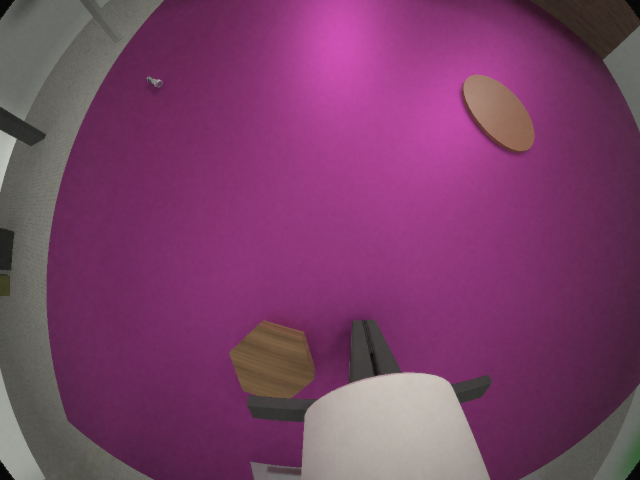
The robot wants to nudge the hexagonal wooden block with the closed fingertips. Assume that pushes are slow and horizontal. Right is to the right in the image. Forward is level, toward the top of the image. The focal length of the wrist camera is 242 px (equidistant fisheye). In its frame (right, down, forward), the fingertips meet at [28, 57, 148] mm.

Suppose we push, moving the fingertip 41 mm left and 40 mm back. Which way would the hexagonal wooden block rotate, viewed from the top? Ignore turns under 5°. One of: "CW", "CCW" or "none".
CW
